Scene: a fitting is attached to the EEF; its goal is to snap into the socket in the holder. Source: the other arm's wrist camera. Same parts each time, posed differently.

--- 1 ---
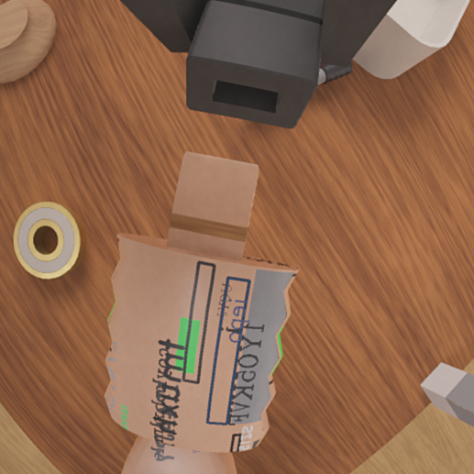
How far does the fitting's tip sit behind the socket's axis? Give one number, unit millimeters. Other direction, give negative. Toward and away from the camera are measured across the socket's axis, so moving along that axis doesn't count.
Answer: -7
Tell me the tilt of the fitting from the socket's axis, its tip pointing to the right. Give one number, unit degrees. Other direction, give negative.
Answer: +2
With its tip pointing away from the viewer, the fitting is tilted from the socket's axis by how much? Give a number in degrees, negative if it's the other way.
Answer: -17
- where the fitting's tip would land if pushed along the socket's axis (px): (241, 73)

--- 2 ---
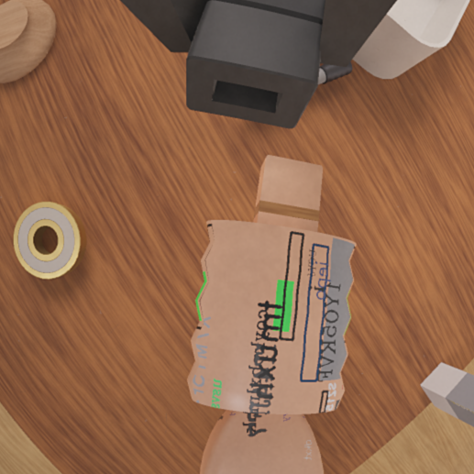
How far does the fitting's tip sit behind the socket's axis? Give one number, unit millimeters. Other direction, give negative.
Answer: +8
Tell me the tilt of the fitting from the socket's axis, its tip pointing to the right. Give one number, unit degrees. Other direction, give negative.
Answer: 0
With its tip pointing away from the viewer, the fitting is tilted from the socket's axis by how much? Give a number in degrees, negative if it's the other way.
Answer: -1
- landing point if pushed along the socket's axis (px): (296, 125)

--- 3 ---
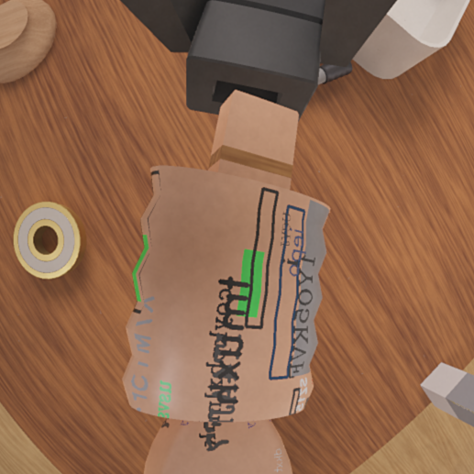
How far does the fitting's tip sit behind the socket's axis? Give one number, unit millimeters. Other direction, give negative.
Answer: -9
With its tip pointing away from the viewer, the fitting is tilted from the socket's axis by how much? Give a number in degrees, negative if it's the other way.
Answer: -5
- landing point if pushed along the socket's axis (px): (266, 72)

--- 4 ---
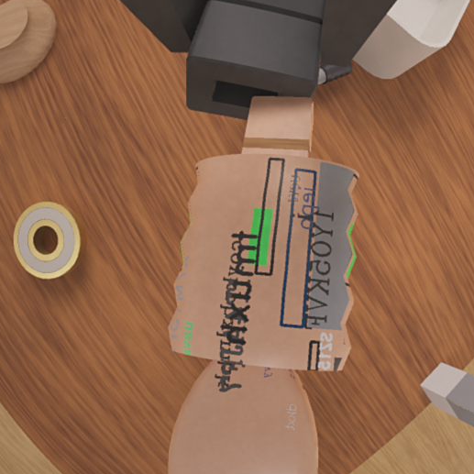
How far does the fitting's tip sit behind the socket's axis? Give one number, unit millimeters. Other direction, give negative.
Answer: 0
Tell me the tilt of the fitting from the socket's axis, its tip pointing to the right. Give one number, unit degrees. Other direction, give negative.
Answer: 0
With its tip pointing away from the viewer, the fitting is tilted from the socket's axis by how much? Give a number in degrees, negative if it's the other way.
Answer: +2
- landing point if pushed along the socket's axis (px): (284, 103)

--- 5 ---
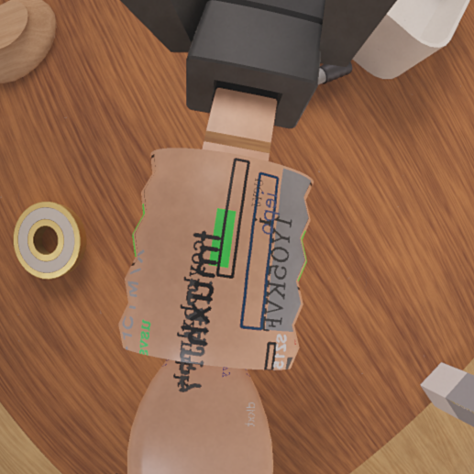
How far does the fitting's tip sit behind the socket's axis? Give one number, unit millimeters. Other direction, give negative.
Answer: 0
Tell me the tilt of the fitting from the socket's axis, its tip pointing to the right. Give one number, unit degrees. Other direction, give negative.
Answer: 0
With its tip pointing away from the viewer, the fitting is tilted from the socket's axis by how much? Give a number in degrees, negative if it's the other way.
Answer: 0
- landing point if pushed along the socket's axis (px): (246, 97)
